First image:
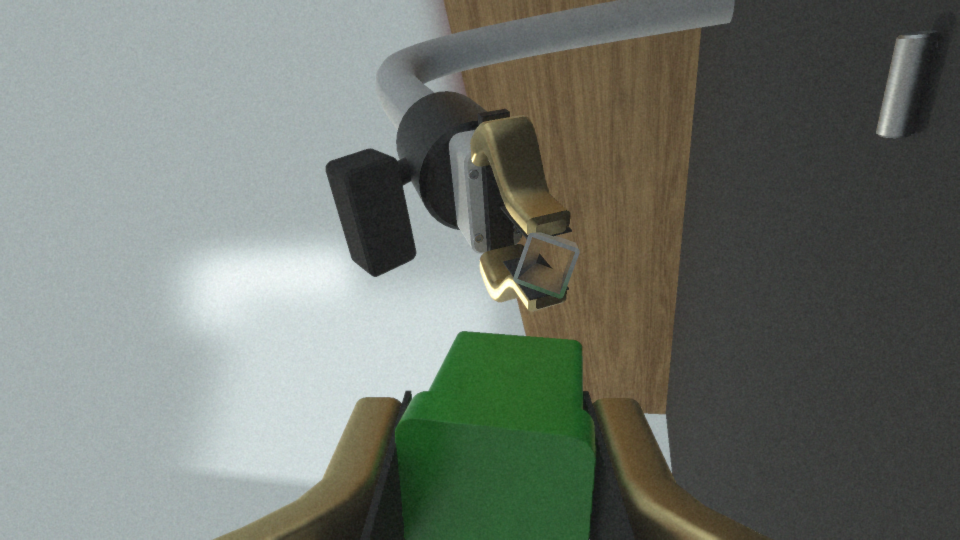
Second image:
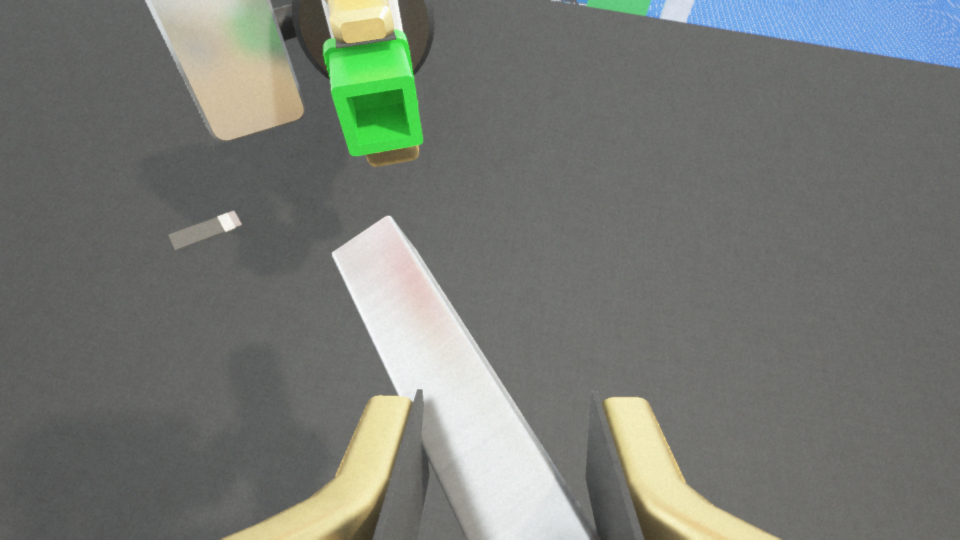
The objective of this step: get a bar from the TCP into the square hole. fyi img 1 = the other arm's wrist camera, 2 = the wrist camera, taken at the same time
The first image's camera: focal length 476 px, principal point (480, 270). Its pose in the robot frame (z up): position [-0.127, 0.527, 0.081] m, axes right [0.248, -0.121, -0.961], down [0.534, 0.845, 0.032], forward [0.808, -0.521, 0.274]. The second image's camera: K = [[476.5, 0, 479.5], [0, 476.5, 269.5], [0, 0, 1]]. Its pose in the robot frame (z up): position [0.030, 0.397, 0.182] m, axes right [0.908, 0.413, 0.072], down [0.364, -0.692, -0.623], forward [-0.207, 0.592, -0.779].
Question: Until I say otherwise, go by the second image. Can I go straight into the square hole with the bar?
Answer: Not yet. Tilt the bar's rear end 15.4° left, pivoting on its tip. Twist it 17.0° clockwise, as seen from its rear end. Shift the bar 6 mm right and 2 mm closer to the camera. Then push it straight in.

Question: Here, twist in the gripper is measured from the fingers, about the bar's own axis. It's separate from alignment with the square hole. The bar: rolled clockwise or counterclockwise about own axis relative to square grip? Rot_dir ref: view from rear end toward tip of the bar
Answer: counterclockwise

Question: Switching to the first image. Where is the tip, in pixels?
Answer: (545, 265)

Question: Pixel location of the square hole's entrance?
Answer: (517, 389)

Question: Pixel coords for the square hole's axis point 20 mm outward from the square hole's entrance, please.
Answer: (528, 338)

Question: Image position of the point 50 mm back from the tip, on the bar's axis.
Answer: (552, 256)

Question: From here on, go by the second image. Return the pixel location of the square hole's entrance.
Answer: (380, 118)

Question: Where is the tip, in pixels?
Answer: (376, 253)

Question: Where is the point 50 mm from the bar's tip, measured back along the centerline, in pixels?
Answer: (485, 447)

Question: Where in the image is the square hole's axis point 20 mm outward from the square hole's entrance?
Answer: (387, 158)

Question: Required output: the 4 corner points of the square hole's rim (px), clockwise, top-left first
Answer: (345, 97), (402, 88), (411, 136), (359, 145)

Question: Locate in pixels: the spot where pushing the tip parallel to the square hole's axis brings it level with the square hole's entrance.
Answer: (360, 126)

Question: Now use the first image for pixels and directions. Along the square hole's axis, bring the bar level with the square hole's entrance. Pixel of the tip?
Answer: (526, 361)

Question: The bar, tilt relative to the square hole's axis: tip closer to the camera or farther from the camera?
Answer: closer

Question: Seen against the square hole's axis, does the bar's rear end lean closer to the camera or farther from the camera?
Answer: farther
